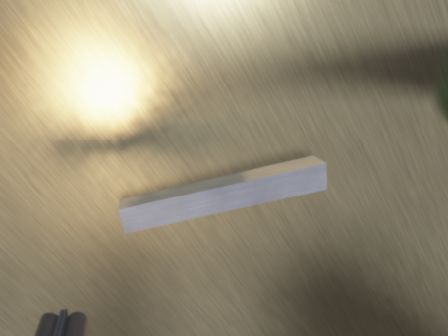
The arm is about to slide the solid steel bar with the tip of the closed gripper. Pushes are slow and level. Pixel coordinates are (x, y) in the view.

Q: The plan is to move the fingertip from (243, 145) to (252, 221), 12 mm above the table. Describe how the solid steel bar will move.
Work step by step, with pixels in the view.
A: In the view, it goes mostly down.
The center of mass is at (218, 194).
The push's line passes right of the center of mass.
Pushing down, right of the center of mass, turns it clockwise.
Answer: It slides, and turns clockwise by about 35° (seen from above).
